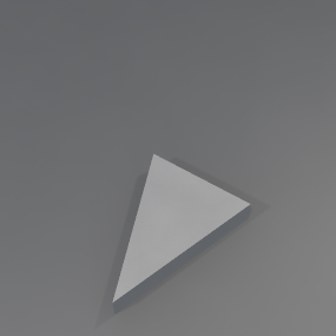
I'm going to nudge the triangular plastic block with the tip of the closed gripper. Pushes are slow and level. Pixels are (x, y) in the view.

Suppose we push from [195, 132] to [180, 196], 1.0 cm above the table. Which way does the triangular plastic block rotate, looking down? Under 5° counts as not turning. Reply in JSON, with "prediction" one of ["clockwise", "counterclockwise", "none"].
{"prediction": "none"}
